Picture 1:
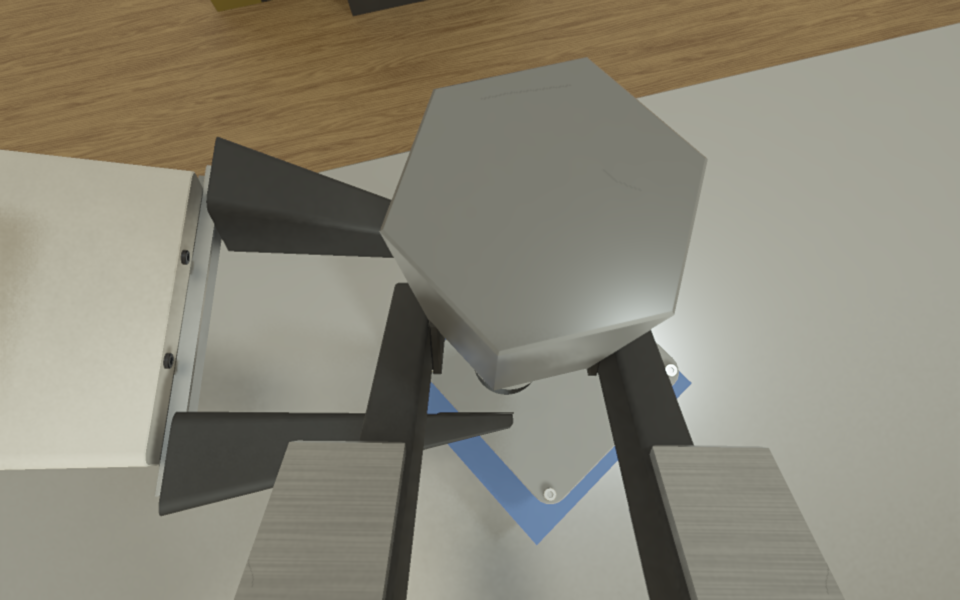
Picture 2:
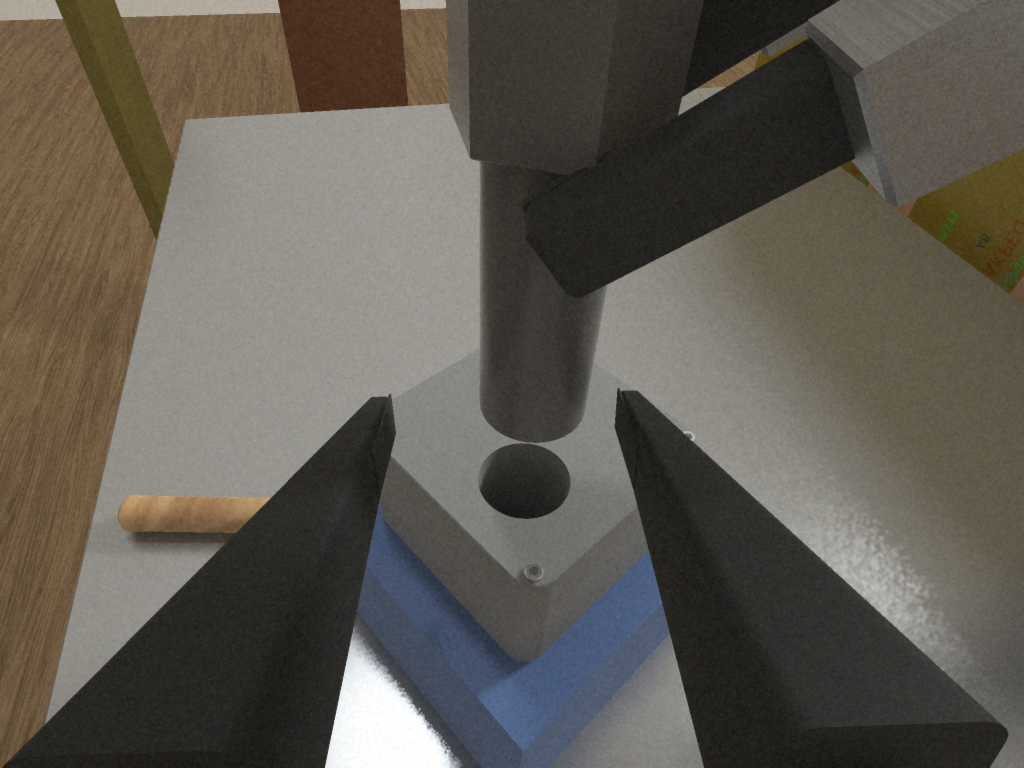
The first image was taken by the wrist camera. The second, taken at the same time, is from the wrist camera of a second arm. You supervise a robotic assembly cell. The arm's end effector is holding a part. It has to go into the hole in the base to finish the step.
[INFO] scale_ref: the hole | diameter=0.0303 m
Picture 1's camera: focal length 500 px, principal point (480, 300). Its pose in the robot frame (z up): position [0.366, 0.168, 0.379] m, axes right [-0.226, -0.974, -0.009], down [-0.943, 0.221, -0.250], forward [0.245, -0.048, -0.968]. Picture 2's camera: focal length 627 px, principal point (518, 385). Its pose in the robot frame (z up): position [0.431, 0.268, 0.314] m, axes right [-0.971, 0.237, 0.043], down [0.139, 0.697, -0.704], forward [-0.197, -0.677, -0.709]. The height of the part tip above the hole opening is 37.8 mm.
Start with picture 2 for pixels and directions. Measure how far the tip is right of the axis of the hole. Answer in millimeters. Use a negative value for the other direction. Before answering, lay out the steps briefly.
Tip at (532, 401), hole at (524, 479)
Gap along the axis ≈ 37.8 mm
Pushed straight in, it lands at (525, 481)
Its miss has a component of 1.8 px right
Scale that way ≈ 3.06 px/mm
Offset = 1.8 / 3.06 = 0.6 mm
Final answer: +0.6

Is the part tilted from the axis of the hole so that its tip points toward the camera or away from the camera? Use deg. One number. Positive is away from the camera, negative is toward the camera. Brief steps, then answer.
Tip at (532, 401)
50 mm back along its center line: (546, 251)
If it were straight, that would be at (546, 250)
The difference has a component of 1.1 px toward the camera
At about 2.45 px/mm, that's 1.1 / 2.45 = 0.4 mm
Its top leans asin(0.4 / 50) = 0° that way
Final answer: 0

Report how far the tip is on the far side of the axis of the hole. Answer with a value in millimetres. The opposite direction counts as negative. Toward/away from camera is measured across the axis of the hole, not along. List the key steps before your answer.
Tip at (532, 401), hole at (524, 479)
Gap along the axis ≈ 37.8 mm
Pushed straight in, it lands at (525, 481)
Its miss has a component of 1.8 px toward the camera
Scale that way ≈ 2.5 px/mm
Offset = 1.8 / 2.5 = 0.7 mm
Final answer: -0.7
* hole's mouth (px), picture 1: (505, 361)
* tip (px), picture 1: (508, 350)
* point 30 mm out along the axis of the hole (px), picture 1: (509, 352)
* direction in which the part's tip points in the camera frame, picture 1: [0.02, 0.25, 0.97]
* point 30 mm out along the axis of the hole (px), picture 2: (529, 417)
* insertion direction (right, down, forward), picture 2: [-0.04, 0.70, 0.71]
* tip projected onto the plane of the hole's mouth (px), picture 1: (504, 362)
